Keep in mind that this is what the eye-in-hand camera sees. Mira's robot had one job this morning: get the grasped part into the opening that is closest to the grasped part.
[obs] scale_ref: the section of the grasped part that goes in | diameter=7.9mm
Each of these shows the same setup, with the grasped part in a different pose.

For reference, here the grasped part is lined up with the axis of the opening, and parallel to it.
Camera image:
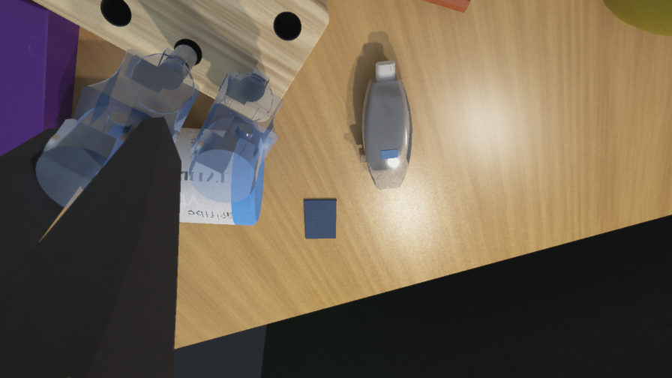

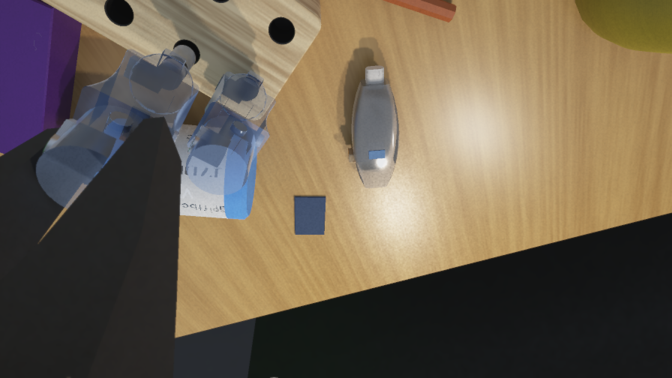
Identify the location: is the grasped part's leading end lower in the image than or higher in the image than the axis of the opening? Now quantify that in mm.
2.4 mm higher

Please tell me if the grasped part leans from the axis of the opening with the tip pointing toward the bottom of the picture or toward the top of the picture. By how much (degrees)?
0°

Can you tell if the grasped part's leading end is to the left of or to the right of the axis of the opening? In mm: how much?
2.6 mm right

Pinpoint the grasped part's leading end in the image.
[184, 56]

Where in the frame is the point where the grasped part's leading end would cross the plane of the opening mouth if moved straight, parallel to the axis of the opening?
[192, 46]

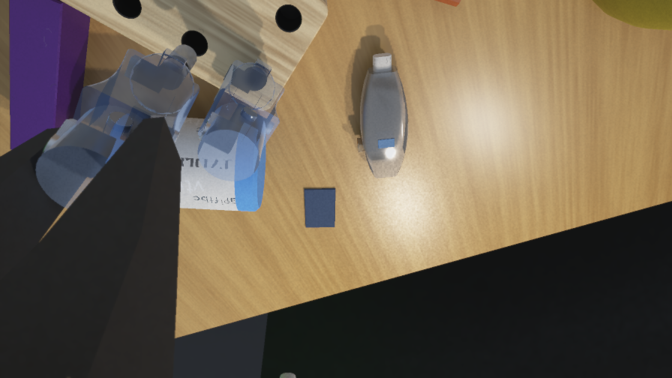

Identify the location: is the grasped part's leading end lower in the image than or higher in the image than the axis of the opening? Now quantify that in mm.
0.1 mm lower

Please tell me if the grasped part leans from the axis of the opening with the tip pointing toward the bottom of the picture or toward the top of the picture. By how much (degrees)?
0°

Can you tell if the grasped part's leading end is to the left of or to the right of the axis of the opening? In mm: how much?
0.1 mm right

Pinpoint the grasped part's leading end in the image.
[185, 55]

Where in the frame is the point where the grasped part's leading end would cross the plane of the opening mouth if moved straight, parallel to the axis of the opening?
[195, 43]

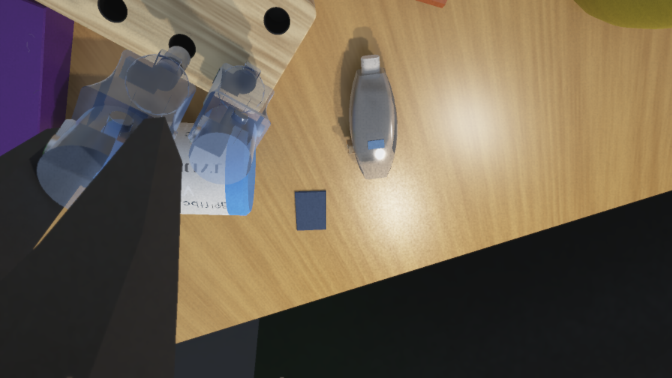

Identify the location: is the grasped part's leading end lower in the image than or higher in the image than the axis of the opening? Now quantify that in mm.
0.1 mm higher

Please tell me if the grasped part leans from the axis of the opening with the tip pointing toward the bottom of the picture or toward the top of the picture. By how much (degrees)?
0°

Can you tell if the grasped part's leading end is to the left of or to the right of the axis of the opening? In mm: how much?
1.6 mm right

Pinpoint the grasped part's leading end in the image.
[179, 56]

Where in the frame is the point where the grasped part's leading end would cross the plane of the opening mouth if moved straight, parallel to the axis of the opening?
[186, 46]

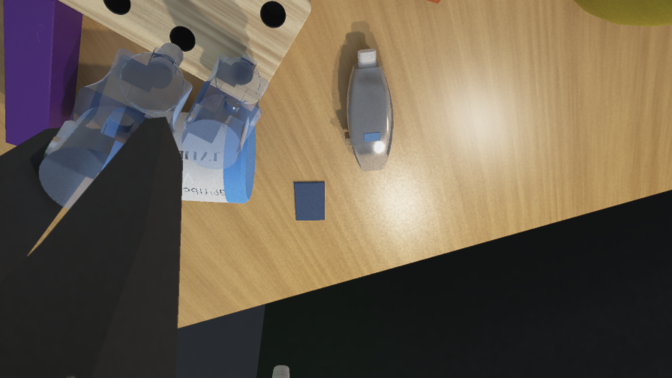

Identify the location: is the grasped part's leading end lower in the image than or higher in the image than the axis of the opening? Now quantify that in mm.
0.9 mm higher

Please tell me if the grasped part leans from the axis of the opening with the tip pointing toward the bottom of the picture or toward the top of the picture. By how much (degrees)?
1° up

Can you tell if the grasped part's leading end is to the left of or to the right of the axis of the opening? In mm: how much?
1.9 mm right

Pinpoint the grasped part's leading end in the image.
[171, 53]

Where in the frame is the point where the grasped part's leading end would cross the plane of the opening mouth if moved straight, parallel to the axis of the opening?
[186, 36]

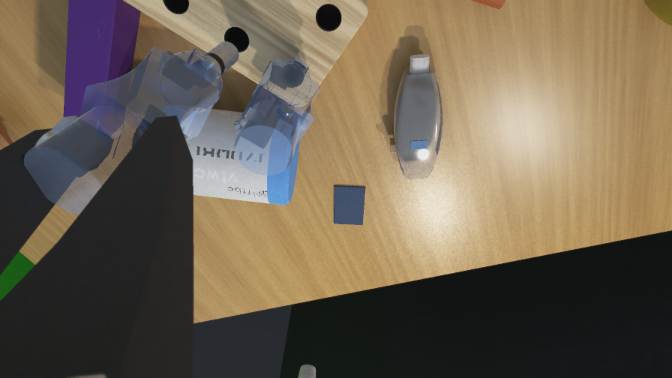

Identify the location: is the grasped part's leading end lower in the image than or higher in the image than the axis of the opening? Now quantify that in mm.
1.9 mm higher

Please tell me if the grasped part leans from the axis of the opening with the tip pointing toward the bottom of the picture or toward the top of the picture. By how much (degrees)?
1° up

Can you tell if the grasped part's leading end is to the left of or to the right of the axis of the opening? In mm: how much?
2.7 mm right

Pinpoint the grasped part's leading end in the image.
[228, 52]

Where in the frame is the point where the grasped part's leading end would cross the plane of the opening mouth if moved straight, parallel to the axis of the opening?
[242, 35]

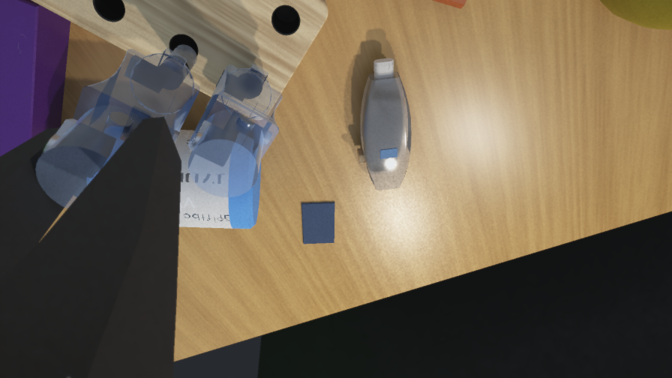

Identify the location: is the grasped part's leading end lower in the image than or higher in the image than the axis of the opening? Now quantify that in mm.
2.4 mm lower

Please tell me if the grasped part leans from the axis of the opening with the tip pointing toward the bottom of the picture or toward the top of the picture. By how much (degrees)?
2° up

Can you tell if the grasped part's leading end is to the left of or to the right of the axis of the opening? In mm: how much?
0.3 mm right

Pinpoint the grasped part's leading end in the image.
[185, 55]

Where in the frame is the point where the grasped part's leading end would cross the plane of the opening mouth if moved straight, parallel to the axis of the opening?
[186, 55]

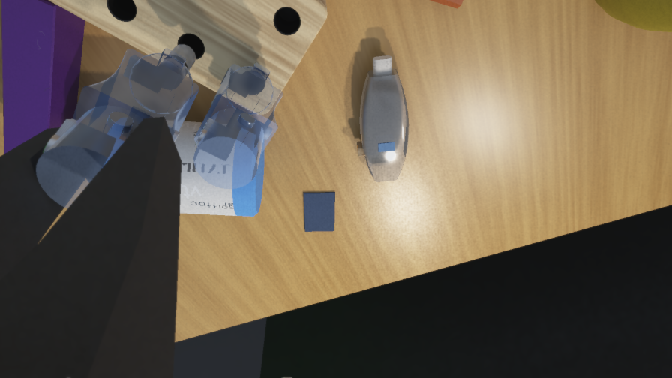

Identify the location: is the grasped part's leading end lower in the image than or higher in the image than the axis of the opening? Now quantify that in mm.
0.0 mm

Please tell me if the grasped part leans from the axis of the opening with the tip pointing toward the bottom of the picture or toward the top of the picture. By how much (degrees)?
0°

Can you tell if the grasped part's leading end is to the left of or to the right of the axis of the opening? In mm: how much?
0.0 mm

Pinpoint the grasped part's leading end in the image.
[184, 55]

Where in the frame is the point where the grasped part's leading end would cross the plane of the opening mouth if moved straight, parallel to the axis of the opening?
[191, 47]
